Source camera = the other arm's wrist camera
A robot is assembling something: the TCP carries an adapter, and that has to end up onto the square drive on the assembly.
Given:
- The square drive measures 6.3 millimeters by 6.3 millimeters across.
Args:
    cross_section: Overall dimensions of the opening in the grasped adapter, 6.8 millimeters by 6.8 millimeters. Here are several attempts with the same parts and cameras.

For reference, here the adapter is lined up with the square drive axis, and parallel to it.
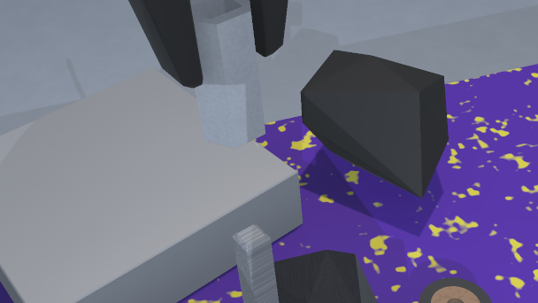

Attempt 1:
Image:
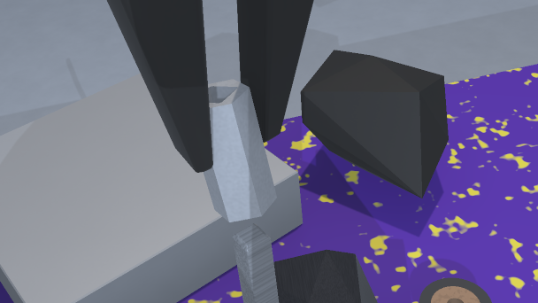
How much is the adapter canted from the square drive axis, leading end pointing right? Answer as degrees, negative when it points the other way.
6
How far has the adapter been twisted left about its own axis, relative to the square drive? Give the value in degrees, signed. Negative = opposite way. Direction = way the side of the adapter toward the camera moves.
-28
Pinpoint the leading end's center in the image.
(246,204)
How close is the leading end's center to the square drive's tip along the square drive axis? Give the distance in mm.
8.5 mm

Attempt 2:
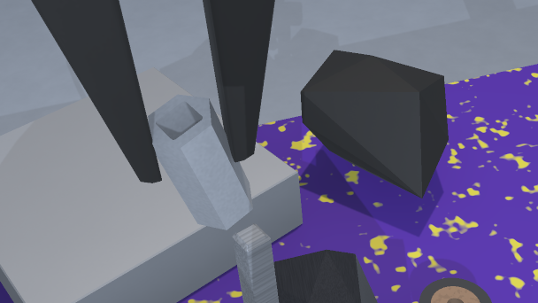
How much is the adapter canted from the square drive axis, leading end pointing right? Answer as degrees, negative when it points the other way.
12
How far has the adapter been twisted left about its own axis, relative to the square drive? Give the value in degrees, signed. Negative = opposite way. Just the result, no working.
-1
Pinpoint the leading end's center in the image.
(224,204)
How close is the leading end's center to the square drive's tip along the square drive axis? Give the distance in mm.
12.2 mm

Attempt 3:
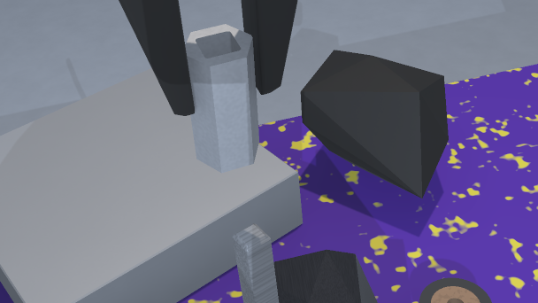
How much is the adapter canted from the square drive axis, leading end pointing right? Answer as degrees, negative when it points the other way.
-3
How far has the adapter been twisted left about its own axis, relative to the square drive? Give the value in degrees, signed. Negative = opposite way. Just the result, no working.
14
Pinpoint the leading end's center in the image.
(228,151)
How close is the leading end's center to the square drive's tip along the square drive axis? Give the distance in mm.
20.7 mm

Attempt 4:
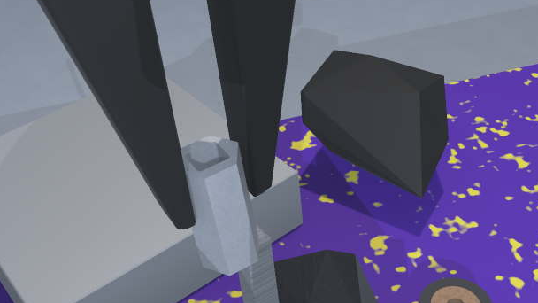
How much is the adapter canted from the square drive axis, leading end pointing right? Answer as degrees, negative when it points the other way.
3
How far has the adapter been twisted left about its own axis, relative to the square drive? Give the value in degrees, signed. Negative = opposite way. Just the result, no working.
5
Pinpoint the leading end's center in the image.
(231,253)
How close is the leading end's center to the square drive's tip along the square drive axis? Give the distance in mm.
0.5 mm

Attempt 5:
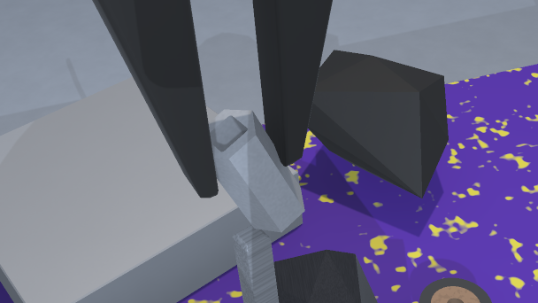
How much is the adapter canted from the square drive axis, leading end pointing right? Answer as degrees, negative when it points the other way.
19
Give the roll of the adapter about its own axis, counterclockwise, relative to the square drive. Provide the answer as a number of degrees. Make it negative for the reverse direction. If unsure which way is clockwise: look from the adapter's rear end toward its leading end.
0
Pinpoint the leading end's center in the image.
(278,208)
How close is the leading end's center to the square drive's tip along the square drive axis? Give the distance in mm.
4.4 mm
